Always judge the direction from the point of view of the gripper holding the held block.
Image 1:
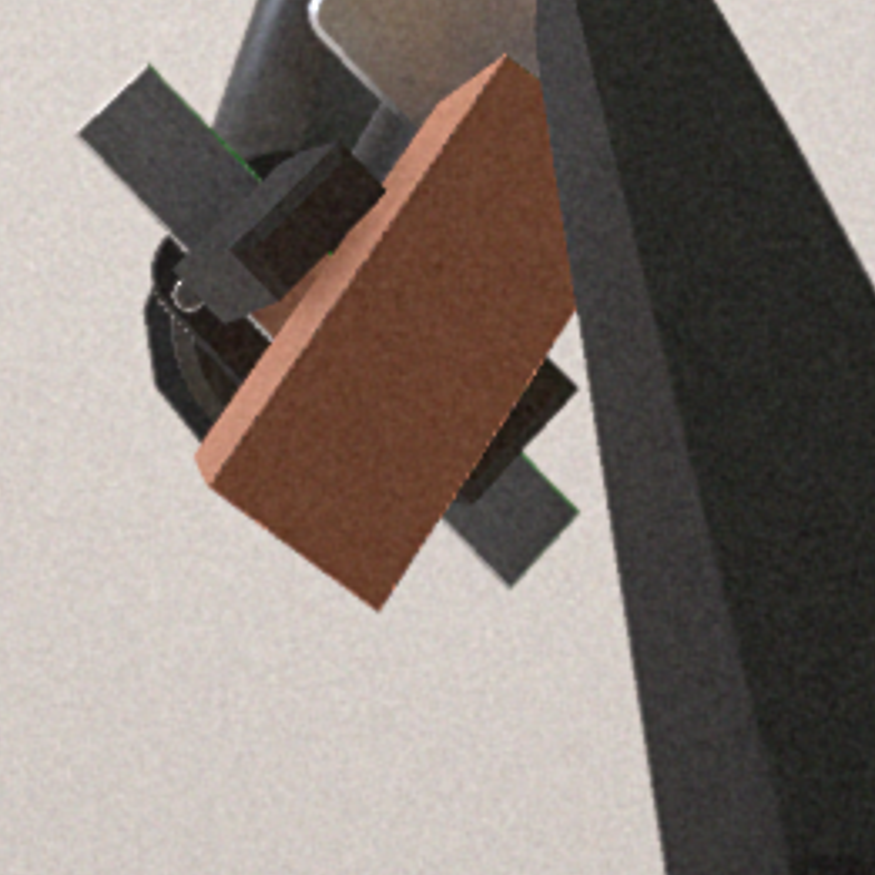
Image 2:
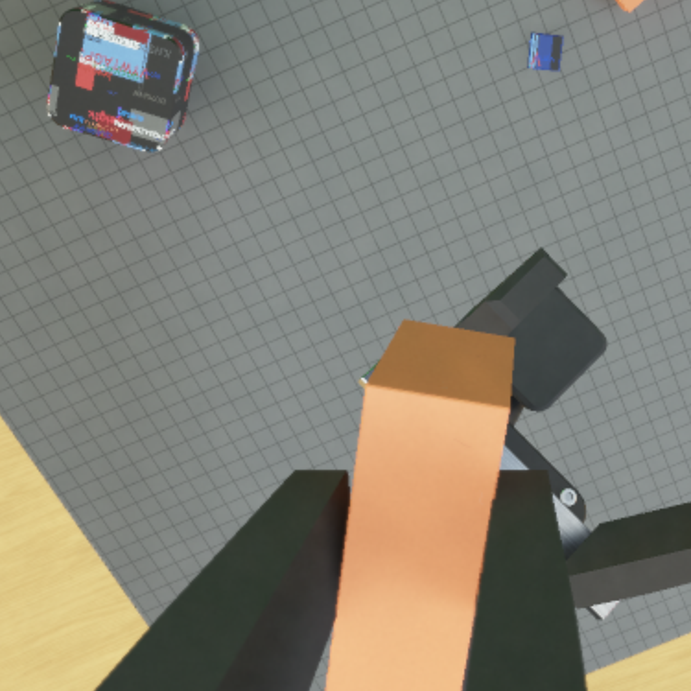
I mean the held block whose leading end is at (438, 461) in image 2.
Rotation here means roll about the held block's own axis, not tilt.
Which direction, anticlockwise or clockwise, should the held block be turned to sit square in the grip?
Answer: Anticlockwise
